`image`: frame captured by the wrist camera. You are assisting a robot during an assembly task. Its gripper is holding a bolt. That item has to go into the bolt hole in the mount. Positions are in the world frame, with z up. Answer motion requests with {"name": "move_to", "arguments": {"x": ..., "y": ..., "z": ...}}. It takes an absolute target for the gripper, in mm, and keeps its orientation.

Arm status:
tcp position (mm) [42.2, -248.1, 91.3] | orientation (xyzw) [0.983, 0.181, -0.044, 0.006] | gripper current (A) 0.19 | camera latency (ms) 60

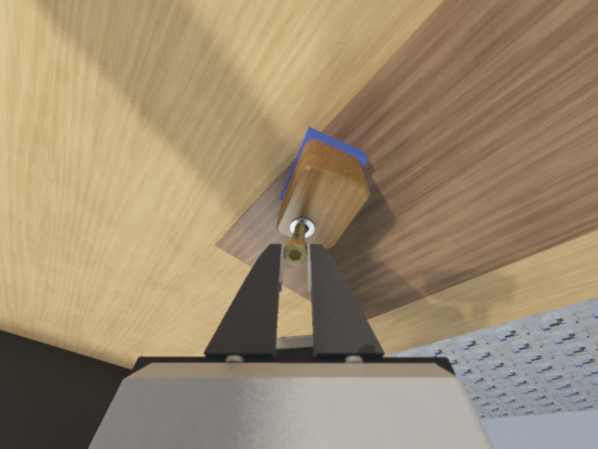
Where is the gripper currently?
[42.2, -248.1, 91.3]

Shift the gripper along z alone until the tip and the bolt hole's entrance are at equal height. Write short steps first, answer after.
Now at [42.2, -248.1, 91.3]
Move by [0.0, 0.0, -2.4]
x: 42.2 + 0.0 = 42.2
y: -248.1 + 0.0 = -248.1
z: 91.3 - 2.4 = 88.9
Answer: {"name": "move_to", "arguments": {"x": 42.2, "y": -248.1, "z": 88.9}}
